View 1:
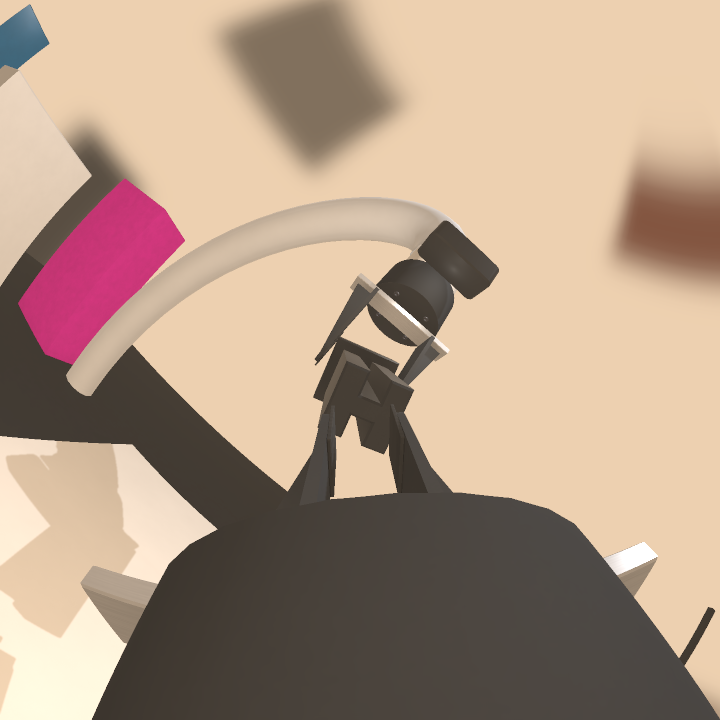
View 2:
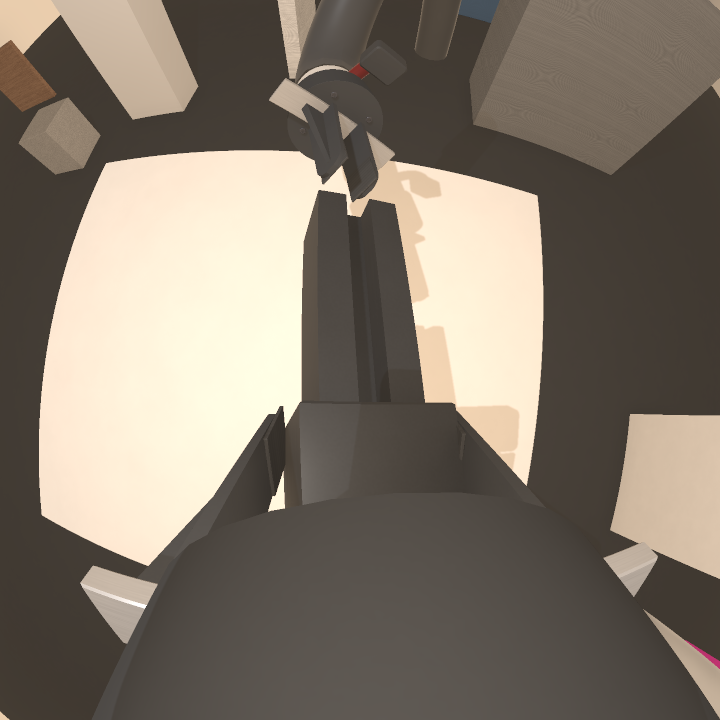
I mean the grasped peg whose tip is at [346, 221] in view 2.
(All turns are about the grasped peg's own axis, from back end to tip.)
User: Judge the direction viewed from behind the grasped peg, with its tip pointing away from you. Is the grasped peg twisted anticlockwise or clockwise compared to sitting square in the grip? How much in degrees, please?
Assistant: 17 degrees clockwise
